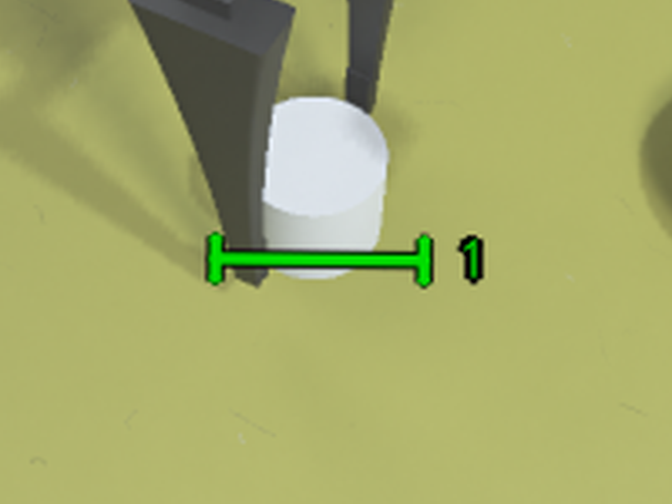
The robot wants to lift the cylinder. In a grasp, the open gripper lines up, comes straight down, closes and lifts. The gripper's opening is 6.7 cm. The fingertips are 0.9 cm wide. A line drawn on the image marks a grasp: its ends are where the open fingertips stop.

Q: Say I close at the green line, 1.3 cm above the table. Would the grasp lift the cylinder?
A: No
